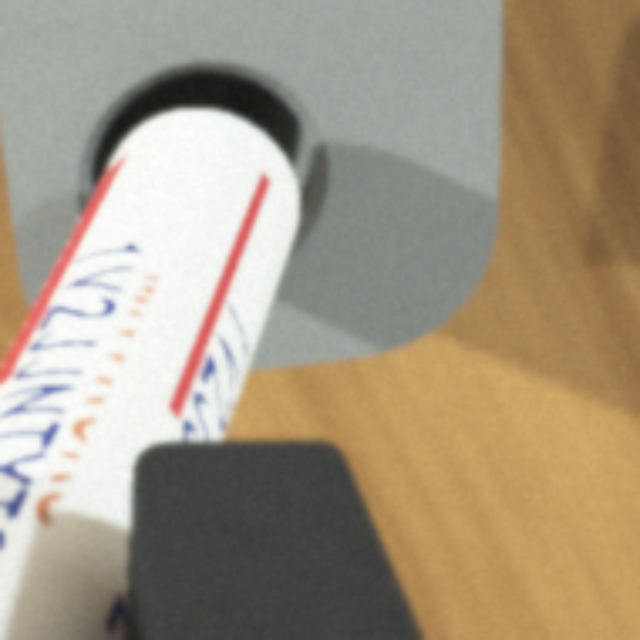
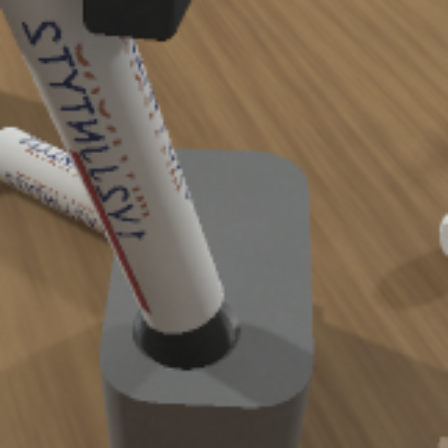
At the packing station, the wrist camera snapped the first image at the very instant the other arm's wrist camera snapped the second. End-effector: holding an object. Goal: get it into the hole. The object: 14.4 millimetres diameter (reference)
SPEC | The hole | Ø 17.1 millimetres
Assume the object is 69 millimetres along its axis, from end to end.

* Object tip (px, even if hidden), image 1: (205, 191)
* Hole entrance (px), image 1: (202, 183)
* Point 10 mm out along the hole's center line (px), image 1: (215, 239)
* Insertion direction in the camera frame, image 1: [0.00, -0.58, 0.82]
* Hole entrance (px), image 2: (186, 328)
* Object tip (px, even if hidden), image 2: (186, 309)
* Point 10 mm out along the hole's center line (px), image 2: (186, 289)
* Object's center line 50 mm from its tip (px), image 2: (82, 55)
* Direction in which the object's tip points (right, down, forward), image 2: [0.28, 0.58, 0.76]
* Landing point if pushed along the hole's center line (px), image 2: (186, 324)
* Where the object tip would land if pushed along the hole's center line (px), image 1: (201, 171)

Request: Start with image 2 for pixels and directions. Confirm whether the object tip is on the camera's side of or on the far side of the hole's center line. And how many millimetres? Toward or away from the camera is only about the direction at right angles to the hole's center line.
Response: Far side, 1.0 mm

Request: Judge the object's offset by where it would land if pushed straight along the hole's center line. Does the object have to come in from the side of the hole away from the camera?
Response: Yes

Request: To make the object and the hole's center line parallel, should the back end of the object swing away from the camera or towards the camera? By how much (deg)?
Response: Towards, 1°

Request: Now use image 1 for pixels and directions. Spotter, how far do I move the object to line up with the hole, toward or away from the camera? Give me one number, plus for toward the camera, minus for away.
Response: -1.0 mm
